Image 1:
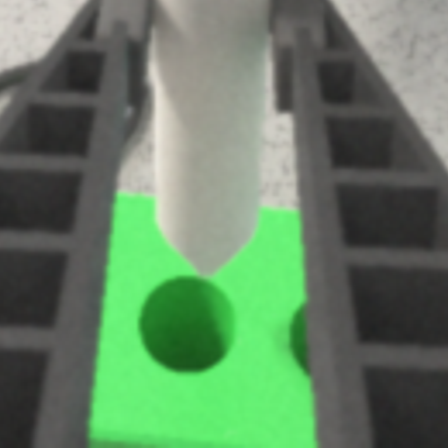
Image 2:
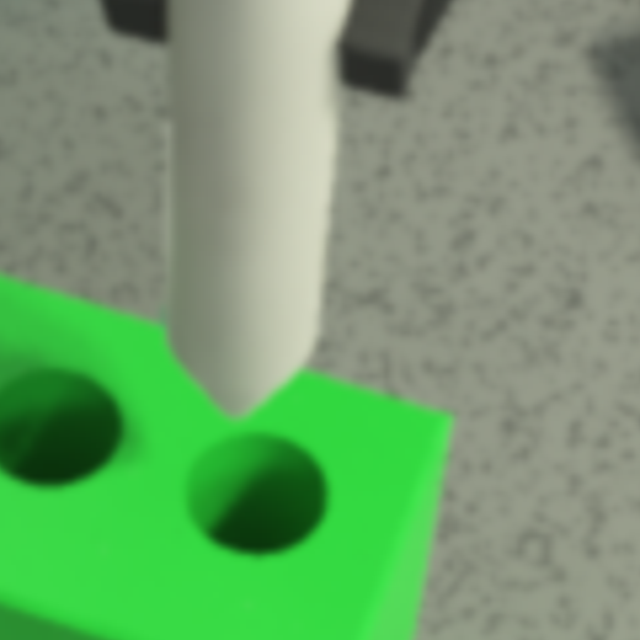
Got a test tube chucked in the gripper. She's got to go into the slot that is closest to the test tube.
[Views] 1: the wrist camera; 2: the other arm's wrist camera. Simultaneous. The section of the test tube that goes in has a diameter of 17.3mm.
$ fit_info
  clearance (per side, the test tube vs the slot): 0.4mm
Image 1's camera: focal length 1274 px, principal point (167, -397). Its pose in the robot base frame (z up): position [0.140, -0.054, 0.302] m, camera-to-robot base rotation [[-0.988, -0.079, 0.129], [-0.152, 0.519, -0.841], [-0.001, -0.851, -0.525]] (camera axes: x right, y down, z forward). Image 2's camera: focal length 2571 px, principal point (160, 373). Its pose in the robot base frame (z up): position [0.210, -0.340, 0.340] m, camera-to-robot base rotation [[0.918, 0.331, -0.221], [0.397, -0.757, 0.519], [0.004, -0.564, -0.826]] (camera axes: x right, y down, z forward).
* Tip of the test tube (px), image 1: (207, 265)
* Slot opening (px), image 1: (187, 323)
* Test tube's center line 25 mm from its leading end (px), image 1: (208, 176)
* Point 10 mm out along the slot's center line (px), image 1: (187, 292)
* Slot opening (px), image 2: (256, 493)
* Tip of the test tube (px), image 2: (235, 402)
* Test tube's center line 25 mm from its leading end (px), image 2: (242, 278)
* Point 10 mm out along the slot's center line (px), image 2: (259, 449)
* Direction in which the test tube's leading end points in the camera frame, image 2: [-0.01, 0.56, 0.83]
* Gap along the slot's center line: 18.5 mm
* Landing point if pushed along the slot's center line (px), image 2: (231, 485)
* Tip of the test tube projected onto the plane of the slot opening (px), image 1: (205, 324)

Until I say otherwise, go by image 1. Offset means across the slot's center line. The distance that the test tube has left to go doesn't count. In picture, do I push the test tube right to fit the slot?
No

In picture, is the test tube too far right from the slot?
Yes

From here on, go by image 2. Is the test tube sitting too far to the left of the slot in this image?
Yes

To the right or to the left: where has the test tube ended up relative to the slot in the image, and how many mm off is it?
To the left, 3.2 mm
